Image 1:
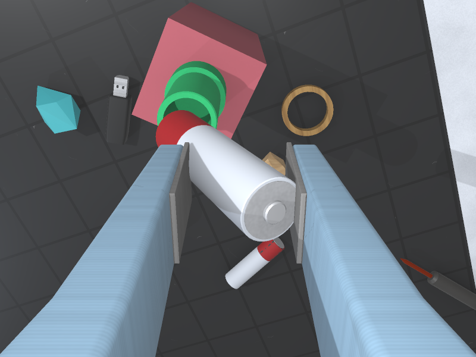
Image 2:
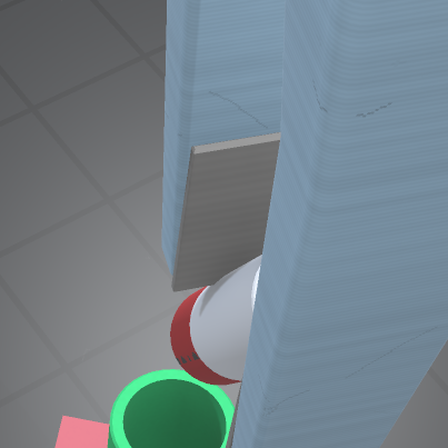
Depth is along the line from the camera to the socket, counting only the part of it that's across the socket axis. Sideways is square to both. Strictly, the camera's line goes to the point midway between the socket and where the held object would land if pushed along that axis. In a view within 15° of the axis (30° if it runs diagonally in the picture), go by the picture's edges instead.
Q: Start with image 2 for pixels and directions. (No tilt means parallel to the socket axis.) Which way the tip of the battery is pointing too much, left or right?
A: It points too much to the left.
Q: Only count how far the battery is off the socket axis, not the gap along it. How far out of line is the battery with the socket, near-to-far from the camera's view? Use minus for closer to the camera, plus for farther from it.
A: +1 mm
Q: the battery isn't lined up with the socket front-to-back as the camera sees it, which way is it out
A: back, away from the camera
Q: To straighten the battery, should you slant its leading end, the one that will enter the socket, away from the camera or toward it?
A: toward
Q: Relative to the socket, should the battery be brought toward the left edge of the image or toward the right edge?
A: It should be brought toward the left edge.
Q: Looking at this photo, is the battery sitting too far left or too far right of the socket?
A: It's sitting too far right.
